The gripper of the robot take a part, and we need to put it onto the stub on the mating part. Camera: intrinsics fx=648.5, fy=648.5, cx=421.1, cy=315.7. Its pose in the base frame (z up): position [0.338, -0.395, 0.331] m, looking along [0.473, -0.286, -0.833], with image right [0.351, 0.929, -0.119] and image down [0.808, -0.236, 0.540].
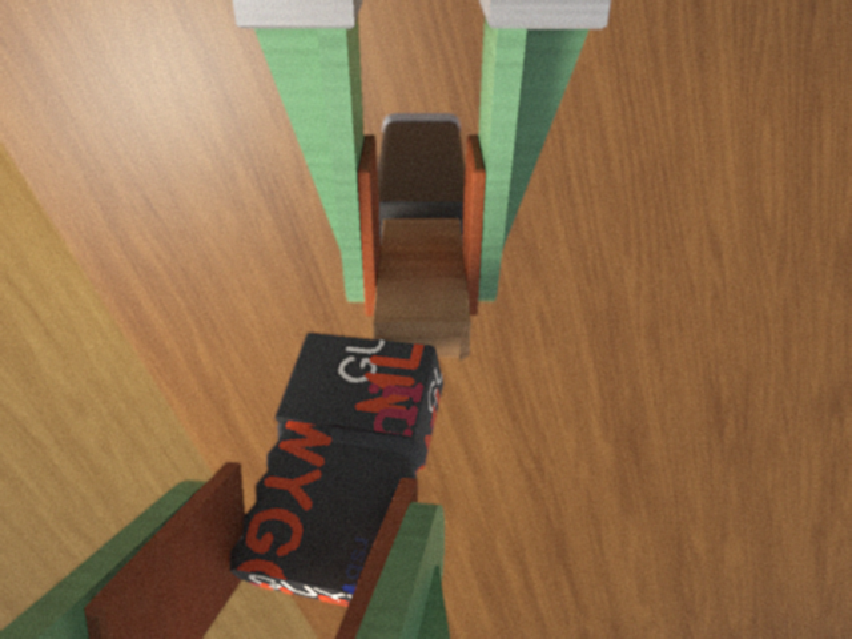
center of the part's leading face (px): (376, 357)
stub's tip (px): (421, 346)
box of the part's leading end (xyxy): [305, 330, 444, 384]
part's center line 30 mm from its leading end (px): (322, 535)
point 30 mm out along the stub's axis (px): (421, 475)
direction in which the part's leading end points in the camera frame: [0.22, -0.81, 0.55]
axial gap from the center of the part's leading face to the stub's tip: 6 mm
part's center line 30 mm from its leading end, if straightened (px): (363, 500)
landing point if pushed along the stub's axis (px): (378, 336)
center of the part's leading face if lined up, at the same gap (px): (421, 368)
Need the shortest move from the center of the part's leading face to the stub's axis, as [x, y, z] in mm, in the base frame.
[4.8, 6.2, -0.9]
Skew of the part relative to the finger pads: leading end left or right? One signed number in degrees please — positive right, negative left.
+4
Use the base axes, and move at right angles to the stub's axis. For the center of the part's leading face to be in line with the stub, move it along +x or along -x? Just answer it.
+x
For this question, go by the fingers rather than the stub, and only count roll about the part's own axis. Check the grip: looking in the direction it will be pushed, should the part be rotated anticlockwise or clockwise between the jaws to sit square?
It should be rotated clockwise between the jaws.
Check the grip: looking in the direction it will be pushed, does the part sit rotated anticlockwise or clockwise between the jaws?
It sits rotated anticlockwise between the jaws.
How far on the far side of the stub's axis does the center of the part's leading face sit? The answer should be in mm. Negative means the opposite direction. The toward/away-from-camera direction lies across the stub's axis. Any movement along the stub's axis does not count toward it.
-2
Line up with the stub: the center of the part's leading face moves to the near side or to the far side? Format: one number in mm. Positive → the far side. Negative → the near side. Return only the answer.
+2
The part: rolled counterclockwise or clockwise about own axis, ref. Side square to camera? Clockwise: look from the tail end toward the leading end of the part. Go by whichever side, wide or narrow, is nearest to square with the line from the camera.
counterclockwise
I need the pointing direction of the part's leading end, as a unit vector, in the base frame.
[-0.32, 0.23, -0.92]
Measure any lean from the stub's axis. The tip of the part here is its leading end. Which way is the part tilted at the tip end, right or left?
Right
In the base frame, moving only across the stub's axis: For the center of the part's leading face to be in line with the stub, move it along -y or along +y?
+y
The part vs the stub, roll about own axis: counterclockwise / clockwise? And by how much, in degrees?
counterclockwise, 6°
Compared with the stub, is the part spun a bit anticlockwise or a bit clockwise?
anticlockwise
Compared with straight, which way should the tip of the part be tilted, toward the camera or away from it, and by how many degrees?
Away from the camera, 22°
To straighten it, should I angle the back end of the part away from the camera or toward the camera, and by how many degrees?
Toward the camera, 22 degrees
